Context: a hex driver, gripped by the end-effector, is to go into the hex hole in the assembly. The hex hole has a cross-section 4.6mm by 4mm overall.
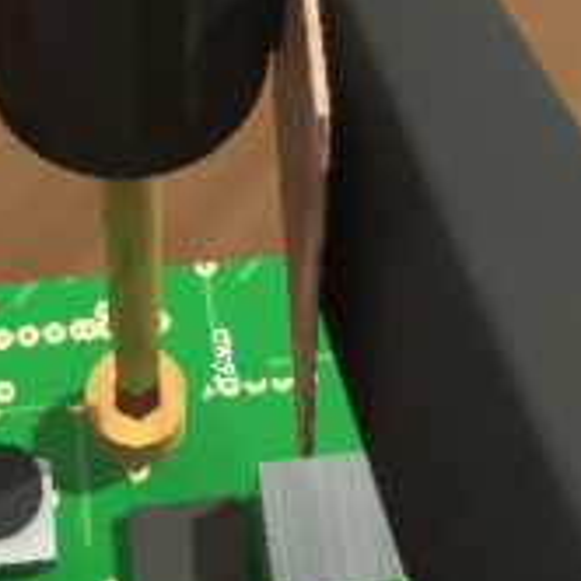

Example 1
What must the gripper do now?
It's lined up and straight, so guide it straight in.
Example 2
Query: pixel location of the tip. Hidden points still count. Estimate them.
(136, 372)
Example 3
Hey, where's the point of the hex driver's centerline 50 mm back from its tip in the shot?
(127, 108)
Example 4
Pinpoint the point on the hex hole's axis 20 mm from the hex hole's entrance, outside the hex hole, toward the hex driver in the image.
(133, 309)
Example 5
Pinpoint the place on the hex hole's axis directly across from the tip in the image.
(135, 371)
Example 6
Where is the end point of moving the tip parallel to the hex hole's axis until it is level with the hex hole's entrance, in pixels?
(137, 394)
